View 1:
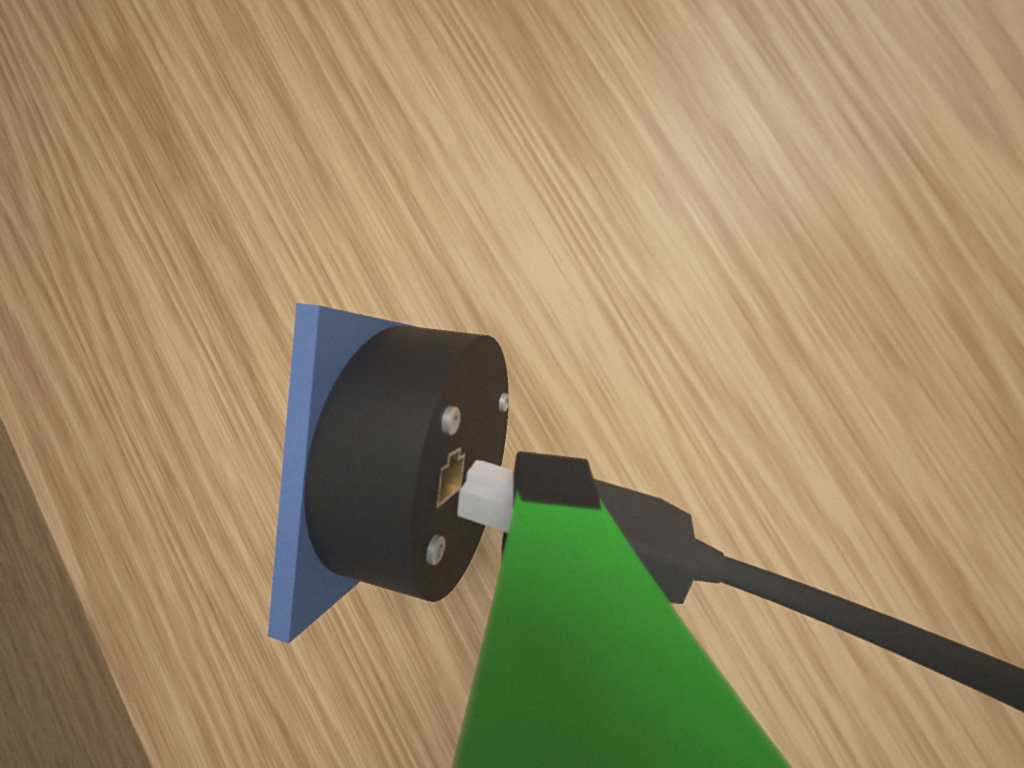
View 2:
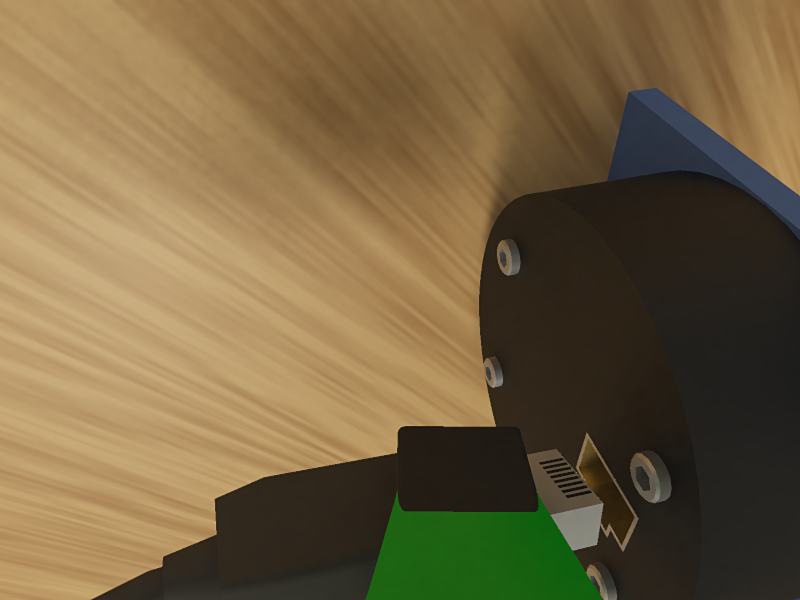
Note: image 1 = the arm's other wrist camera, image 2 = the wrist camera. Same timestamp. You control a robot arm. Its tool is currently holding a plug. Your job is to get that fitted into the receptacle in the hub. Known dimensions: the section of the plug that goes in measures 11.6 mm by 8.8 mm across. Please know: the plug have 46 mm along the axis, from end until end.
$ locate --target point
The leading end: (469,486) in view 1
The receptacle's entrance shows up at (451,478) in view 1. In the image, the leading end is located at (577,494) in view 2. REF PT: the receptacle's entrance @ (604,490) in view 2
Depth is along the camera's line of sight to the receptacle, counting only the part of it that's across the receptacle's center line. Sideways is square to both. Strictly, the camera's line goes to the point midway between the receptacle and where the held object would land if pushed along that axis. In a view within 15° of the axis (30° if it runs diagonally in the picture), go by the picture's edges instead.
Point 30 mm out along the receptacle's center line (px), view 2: (389,548)

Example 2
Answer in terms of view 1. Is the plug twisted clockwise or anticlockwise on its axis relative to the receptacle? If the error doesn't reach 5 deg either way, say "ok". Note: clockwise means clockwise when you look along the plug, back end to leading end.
Anticlockwise

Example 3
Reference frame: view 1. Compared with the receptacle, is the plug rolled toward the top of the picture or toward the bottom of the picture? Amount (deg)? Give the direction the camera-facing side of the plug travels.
Down, 18 deg
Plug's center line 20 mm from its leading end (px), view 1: (557,515)
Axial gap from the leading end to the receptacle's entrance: 4.2 mm

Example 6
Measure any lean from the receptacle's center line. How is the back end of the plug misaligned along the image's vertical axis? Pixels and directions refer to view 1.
Tilted down

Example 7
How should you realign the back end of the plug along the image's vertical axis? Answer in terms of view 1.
Tilt it up
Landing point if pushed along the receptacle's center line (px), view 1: (451,482)
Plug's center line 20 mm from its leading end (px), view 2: (434,525)
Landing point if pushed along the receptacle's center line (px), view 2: (605,486)
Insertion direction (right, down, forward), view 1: [-0.96, -0.14, 0.23]

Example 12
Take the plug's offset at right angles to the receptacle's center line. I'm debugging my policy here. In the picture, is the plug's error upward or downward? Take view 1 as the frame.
Downward

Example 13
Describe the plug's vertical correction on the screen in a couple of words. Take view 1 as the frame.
Move it up
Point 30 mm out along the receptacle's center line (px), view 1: (587,507)
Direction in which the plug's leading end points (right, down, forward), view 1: [-0.94, -0.24, 0.23]

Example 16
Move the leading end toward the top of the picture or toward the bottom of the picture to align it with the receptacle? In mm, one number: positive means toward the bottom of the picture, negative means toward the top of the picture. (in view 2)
0.4

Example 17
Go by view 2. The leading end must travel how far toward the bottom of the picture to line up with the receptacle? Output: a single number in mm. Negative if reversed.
0.4

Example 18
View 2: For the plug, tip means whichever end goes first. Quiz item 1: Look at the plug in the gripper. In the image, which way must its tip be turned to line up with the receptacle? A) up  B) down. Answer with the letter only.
A

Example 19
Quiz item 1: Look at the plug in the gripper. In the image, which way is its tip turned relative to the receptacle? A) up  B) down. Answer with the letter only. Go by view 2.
B
